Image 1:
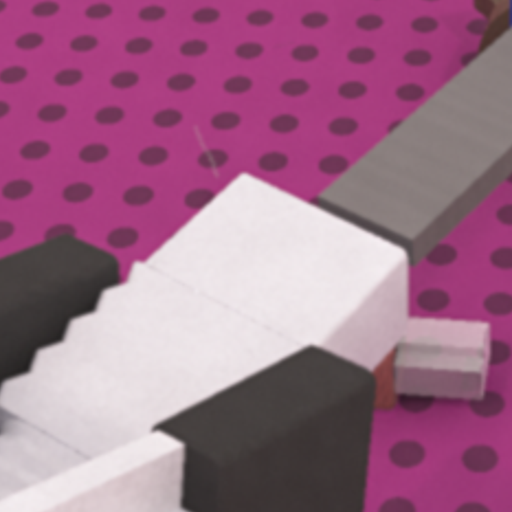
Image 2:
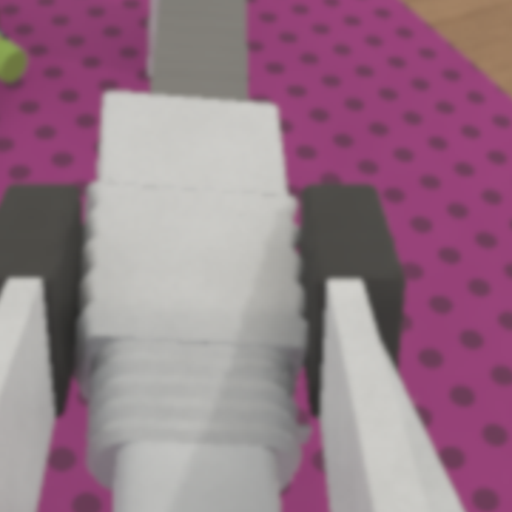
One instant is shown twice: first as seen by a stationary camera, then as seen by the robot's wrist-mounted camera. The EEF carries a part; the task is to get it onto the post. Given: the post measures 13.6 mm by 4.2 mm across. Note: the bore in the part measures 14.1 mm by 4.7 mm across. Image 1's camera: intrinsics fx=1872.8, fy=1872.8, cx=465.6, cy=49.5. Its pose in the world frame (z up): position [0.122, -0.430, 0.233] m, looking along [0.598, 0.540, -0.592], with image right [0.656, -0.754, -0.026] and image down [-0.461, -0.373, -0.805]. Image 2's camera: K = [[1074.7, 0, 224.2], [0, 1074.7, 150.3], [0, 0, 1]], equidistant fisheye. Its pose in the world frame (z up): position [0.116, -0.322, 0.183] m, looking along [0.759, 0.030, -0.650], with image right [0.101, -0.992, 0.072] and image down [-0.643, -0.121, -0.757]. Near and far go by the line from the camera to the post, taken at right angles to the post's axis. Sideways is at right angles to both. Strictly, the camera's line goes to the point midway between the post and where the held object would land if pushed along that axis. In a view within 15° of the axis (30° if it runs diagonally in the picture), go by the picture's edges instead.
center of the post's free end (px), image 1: (365, 231)
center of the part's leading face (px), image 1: (324, 252)
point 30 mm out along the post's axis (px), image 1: (189, 392)
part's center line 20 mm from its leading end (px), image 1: (213, 364)
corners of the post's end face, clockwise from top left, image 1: (317, 196), (412, 239), (413, 267), (320, 223)
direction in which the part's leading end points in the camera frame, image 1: [0.54, -0.52, 0.66]
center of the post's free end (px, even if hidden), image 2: (198, 111)
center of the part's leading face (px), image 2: (186, 135)
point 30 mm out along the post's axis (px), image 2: (193, 269)
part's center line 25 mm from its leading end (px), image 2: (189, 273)
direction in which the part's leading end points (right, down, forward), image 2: [-0.04, -0.67, 0.74]
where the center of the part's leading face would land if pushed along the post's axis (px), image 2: (187, 110)
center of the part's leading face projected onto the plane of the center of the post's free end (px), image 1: (354, 225)
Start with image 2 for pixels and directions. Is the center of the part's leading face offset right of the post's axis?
no
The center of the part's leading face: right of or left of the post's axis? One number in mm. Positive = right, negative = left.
-1.6
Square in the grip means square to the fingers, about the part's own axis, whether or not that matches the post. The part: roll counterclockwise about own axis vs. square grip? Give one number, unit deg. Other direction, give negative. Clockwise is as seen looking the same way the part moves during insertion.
-8
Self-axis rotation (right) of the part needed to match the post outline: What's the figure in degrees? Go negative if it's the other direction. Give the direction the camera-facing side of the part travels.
-4
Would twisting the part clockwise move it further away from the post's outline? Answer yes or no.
Yes
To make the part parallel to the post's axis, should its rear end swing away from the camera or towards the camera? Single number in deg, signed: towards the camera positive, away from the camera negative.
1
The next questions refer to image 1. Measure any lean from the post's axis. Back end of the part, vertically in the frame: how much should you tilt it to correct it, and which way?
3°, up
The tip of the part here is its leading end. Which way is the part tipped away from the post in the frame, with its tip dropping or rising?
rising
